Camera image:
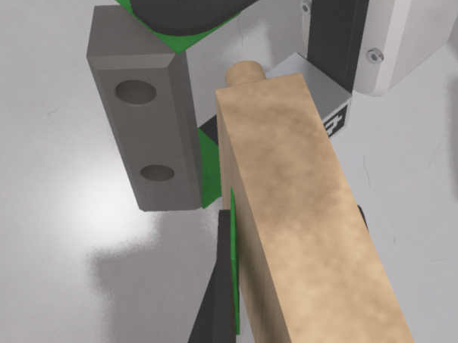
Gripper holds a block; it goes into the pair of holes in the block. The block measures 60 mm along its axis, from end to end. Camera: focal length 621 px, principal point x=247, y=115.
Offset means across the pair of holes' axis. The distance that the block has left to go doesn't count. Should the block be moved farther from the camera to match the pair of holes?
Yes
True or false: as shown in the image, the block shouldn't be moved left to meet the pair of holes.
False
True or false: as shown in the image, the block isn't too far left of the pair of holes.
True
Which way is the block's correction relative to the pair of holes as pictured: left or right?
Left
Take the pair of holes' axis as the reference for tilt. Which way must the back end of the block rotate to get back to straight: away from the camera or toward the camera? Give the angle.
Away from the camera, 2°
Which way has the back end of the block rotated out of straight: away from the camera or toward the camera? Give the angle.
Toward the camera, 2°
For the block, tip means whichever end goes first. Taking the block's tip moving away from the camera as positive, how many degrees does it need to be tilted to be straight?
-2°
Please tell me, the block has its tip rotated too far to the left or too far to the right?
Too far to the left.
